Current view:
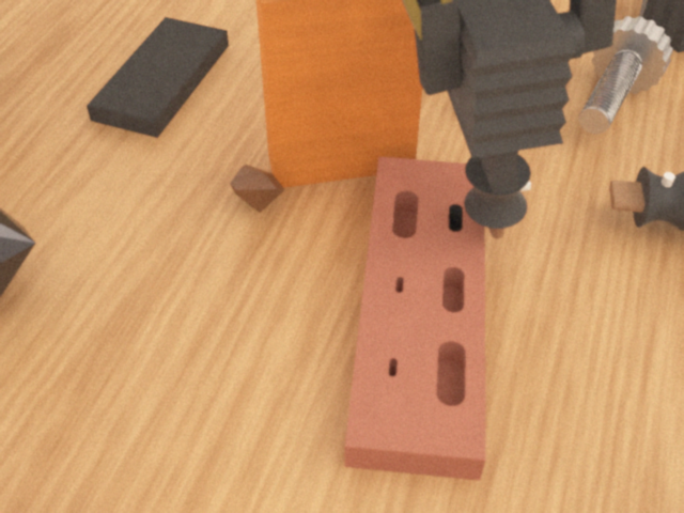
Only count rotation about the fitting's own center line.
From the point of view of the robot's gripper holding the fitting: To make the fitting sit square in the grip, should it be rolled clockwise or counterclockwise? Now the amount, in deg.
6° counterclockwise
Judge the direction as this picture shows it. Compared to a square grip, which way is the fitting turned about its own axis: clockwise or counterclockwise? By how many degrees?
6° clockwise
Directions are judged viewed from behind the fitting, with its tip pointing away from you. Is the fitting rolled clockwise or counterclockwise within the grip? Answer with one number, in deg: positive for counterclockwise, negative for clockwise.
-6
